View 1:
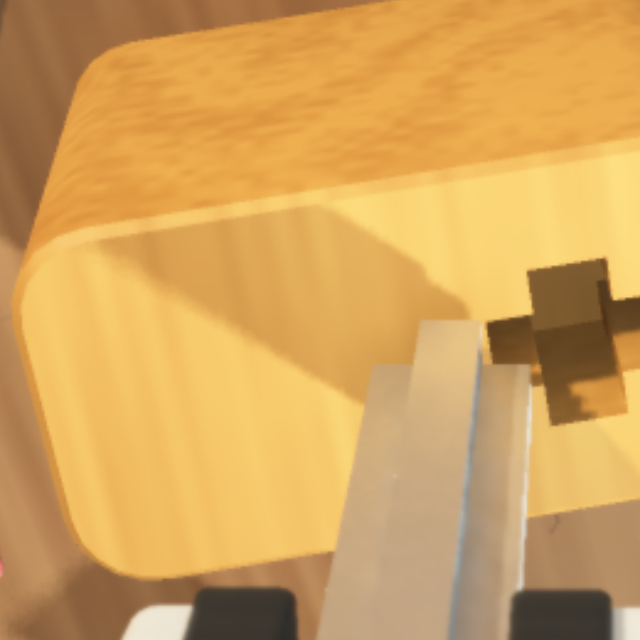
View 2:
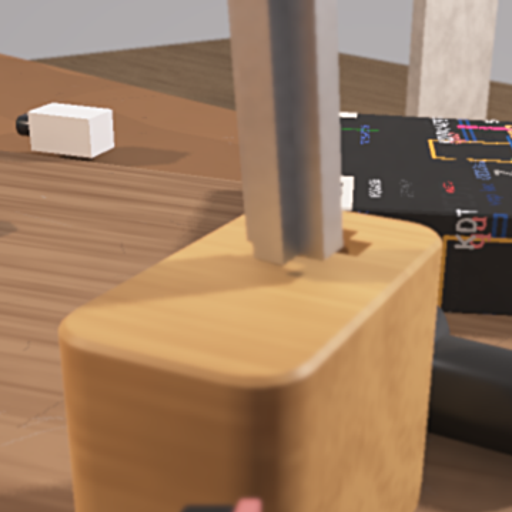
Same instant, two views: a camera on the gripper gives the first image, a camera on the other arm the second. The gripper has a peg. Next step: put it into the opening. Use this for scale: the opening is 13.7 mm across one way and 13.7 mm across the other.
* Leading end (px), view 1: (452, 388)
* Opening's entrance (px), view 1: (578, 343)
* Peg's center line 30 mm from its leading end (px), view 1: (426, 598)
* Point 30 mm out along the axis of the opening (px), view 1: (628, 541)
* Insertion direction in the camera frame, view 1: [-0.10, -0.39, 0.92]
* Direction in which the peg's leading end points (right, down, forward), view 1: [0.01, -0.38, 0.92]
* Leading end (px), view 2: (294, 247)
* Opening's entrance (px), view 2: (320, 241)
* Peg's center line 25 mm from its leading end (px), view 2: (284, 55)
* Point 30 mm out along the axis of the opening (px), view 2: (327, 20)
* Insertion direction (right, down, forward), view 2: [-0.05, 0.90, 0.43]
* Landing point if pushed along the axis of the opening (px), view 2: (294, 265)
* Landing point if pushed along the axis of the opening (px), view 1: (451, 373)
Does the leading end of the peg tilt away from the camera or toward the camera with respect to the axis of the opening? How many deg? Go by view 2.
Away, 5°
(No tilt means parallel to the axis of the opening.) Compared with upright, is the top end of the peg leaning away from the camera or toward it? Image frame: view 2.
toward
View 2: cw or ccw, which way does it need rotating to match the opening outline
ccw
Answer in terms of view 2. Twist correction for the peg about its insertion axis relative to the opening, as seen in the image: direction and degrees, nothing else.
counterclockwise 8°
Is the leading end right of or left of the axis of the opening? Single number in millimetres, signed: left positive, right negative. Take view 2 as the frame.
3.5
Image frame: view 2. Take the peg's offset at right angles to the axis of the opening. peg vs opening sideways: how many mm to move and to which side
3.5 mm, right
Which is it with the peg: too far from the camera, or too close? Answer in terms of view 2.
Too close to the camera, 9.6 mm.
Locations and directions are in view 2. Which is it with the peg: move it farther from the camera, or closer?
Move it farther from the camera, 9.6 mm.
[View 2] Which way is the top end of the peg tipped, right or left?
It's tipped left.
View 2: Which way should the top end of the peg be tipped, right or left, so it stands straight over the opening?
It should be tipped right.
